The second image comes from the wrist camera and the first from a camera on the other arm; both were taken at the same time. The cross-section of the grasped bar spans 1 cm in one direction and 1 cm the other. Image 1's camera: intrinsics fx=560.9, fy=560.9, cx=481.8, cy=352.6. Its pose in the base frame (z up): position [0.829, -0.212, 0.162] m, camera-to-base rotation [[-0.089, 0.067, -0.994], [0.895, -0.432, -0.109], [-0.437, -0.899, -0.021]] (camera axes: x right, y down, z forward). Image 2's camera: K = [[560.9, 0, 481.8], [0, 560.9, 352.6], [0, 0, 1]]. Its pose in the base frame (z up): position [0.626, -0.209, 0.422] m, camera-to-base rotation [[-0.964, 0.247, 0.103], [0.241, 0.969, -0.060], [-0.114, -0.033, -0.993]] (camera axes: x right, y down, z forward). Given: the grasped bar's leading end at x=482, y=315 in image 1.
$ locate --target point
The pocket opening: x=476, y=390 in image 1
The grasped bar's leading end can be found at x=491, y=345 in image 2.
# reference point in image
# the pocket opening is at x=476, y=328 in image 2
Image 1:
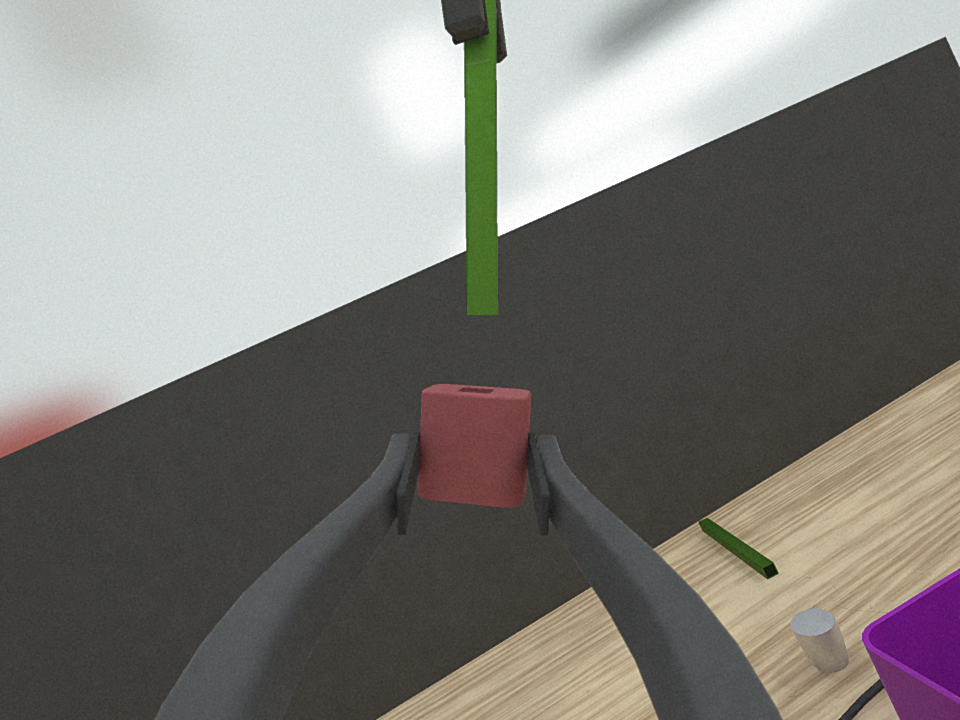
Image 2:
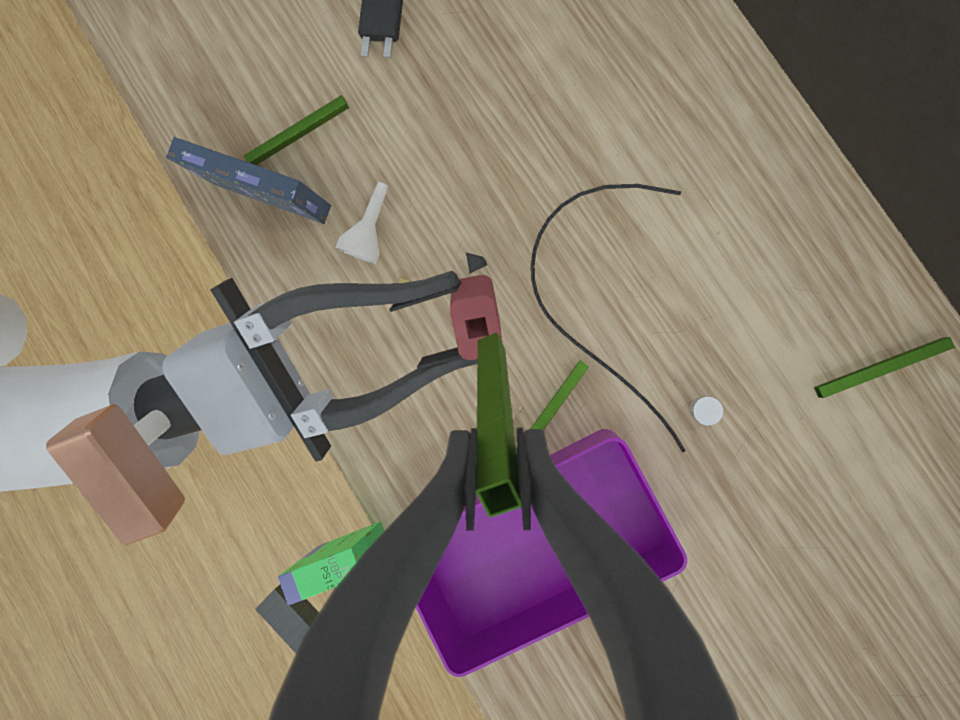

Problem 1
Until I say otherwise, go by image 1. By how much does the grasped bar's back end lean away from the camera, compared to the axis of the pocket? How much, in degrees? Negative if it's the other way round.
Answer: 0

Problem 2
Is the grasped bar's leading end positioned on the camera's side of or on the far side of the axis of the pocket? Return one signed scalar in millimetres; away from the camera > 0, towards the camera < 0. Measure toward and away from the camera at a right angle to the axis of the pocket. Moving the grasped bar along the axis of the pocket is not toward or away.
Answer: 6.7

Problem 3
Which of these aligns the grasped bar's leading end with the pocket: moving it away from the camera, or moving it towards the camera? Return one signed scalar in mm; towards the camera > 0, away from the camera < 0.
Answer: 6.7

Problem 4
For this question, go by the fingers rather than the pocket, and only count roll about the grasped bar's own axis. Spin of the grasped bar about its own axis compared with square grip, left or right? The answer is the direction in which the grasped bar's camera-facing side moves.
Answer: Right

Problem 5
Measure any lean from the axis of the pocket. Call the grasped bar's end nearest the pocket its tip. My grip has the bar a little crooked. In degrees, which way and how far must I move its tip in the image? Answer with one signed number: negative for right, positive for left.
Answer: 3°

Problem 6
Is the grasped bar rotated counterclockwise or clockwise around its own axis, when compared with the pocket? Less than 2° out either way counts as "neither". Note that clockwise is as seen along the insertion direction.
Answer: Counterclockwise

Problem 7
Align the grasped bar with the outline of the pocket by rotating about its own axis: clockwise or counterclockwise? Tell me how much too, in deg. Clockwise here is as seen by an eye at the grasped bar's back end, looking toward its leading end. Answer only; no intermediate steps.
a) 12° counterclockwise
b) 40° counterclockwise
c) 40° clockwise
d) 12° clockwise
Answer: d

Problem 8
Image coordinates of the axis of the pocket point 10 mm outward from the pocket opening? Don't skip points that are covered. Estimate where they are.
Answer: x=477, y=358

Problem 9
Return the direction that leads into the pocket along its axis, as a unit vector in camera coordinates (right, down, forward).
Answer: [-0.05, 1.00, 0.07]

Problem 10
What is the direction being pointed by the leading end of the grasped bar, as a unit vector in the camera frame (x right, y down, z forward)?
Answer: [0.01, 1.00, 0.06]

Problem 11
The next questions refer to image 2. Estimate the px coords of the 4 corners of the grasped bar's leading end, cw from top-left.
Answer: x=477, y=339, x=497, y=331, x=505, y=350, x=485, y=358

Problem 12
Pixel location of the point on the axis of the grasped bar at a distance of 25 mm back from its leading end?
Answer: x=492, y=368

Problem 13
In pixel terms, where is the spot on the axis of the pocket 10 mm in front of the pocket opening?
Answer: x=477, y=336

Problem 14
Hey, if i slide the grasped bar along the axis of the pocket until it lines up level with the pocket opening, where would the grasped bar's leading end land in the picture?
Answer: x=490, y=324

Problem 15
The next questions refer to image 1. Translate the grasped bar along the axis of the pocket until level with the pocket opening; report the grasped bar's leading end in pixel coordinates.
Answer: x=478, y=387

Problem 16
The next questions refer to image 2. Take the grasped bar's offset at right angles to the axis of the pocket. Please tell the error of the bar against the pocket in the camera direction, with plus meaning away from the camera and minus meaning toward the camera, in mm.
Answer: -1.4 mm

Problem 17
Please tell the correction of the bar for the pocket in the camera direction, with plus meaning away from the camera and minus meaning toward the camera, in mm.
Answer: +1.4 mm
